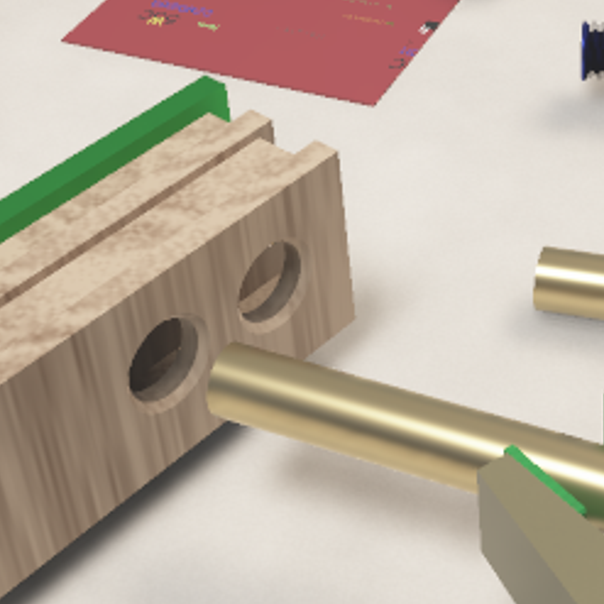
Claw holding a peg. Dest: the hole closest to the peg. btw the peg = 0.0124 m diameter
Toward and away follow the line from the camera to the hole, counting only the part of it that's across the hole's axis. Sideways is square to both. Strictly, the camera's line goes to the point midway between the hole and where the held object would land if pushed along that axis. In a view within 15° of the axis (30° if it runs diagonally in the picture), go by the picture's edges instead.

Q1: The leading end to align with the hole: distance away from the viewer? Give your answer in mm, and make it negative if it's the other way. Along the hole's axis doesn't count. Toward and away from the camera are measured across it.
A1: -2.2

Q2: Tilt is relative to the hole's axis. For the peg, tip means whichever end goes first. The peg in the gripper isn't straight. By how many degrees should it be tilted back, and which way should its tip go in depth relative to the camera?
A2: 10°, tip away from the camera

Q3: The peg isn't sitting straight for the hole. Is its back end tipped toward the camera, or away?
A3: Away

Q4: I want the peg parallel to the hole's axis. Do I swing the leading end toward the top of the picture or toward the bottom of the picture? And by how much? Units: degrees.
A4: 14° up

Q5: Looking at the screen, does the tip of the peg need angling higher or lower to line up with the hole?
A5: Higher

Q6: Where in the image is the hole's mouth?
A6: [169, 363]

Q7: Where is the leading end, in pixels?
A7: [226, 378]

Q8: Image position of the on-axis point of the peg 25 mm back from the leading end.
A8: [367, 419]

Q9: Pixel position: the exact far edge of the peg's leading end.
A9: [239, 389]

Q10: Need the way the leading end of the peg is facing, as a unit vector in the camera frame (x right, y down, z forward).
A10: [-0.91, -0.21, 0.37]

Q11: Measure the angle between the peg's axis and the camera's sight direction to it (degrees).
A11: 65

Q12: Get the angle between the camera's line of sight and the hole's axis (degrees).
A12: 52

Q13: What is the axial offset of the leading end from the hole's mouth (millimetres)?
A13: 9.7

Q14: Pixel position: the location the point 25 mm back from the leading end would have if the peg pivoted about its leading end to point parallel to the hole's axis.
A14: [340, 448]

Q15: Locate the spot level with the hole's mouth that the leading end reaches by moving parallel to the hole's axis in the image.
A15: [185, 353]
